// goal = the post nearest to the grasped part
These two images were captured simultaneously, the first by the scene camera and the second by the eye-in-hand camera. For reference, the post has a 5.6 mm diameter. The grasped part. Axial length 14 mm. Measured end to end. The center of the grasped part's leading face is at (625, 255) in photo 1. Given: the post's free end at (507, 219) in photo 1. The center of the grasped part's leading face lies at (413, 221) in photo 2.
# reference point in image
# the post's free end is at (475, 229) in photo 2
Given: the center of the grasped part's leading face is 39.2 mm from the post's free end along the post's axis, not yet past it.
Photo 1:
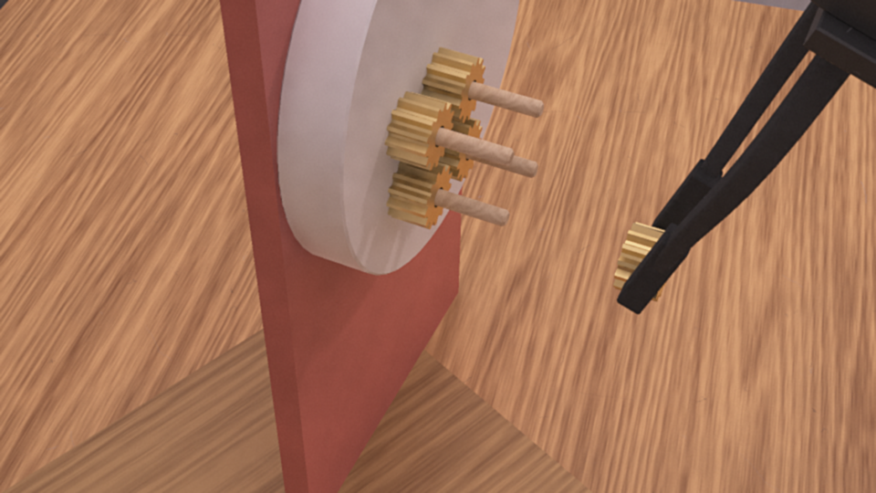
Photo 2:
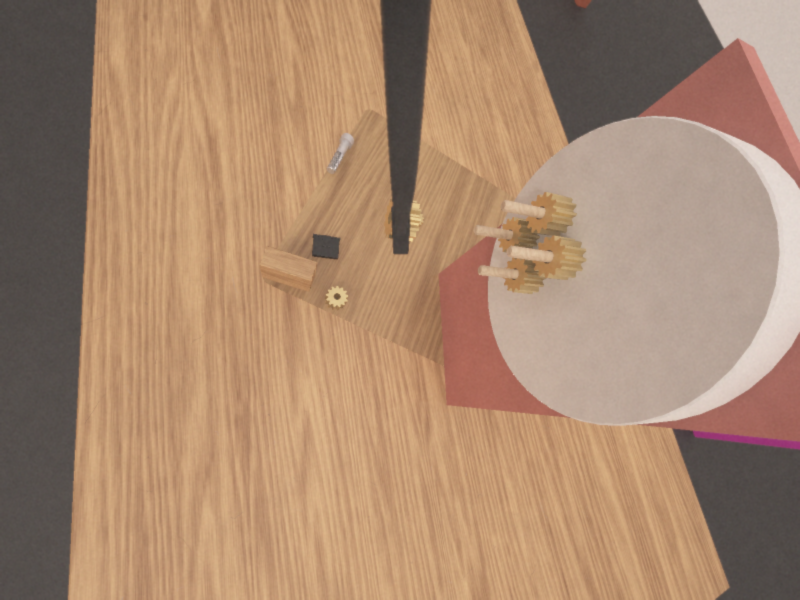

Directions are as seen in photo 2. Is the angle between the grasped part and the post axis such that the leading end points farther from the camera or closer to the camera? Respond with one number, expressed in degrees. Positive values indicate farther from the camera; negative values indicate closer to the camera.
0
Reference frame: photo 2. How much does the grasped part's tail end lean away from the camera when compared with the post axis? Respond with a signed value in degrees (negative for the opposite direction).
0
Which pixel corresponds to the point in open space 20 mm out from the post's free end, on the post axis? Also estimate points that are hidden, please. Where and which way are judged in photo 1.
(566, 237)
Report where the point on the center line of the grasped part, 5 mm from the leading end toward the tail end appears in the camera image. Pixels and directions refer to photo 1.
(640, 260)
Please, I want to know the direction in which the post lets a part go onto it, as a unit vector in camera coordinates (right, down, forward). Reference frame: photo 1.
[-0.91, -0.30, 0.28]
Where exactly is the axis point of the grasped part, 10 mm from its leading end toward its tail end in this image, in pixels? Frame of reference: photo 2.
(396, 219)
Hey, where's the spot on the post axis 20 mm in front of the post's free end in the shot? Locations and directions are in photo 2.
(445, 224)
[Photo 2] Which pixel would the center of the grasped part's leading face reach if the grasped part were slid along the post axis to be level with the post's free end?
(474, 231)
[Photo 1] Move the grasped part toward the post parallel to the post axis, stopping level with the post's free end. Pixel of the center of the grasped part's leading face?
(508, 218)
